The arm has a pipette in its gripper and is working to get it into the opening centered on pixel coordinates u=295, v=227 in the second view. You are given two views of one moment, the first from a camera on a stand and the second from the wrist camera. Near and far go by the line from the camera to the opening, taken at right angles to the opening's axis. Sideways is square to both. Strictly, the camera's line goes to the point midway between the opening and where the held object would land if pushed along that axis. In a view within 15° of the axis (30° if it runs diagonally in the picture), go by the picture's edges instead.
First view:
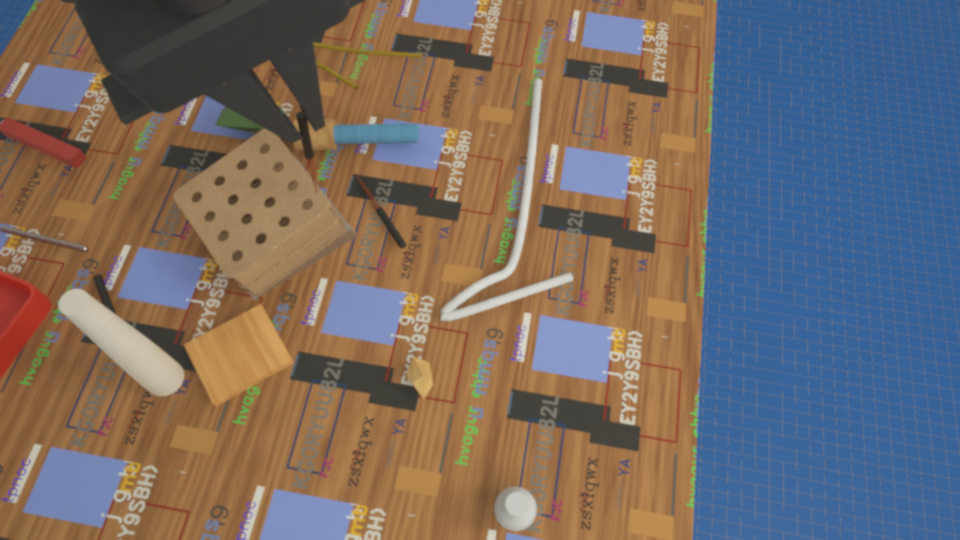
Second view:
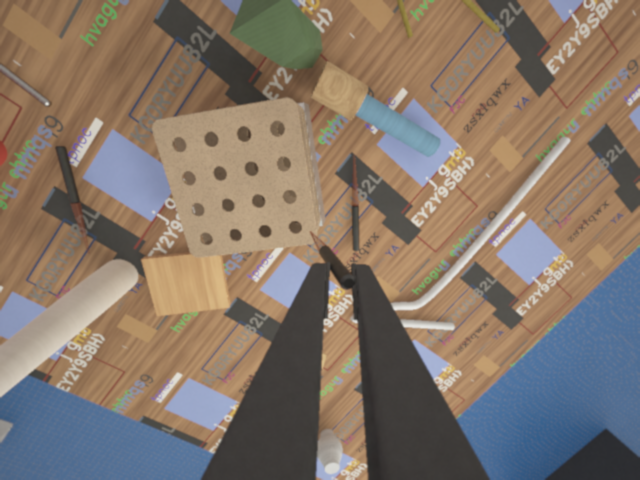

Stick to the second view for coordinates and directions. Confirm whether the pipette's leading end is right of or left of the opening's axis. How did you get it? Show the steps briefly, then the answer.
Tip at (310, 231), opening at (295, 227)
Gap along the axis ≈ 7.0 mm
Pushed straight in, it lands at (311, 228)
Its miss has a component of 15.3 px right
Scale that way ≈ 1.58 px/mm
Offset = 15.3 / 1.58 = 9.7 mm
Answer: right
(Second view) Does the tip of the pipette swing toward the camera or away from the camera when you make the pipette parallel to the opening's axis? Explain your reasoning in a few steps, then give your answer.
Tip at (310, 231)
50 mm back along its center line: (329, 257)
If it were straight, that would be at (301, 265)
The difference has a component of 14.7 px toward the camera
At about 2.03 px/mm, that's 14.7 / 2.03 = 7.2 mm
Its tail end leans asin(7.2 / 50) = 8° that way, so its tip points away from the camera
Answer: toward
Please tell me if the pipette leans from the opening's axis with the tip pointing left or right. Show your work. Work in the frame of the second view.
Tip at (310, 231)
50 mm back along its center line: (329, 257)
If it were straight, that would be at (301, 265)
The difference has a component of 24.1 px right
At about 2.2 px/mm, that's 24.1 / 2.2 = 11.0 mm
Its tail end leans asin(11.0 / 50) = 13° that way, so its tip points left
Answer: left
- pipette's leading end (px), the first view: (316, 193)
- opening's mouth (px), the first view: (307, 204)
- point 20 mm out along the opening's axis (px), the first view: (296, 191)
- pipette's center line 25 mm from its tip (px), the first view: (312, 170)
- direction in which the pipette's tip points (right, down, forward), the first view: [-0.08, 0.51, 0.86]
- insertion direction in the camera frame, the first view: [0.12, 0.34, 0.93]
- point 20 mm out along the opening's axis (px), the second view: (290, 237)
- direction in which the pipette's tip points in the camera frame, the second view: [-0.21, -0.26, 0.94]
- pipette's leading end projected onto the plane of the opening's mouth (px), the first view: (320, 197)
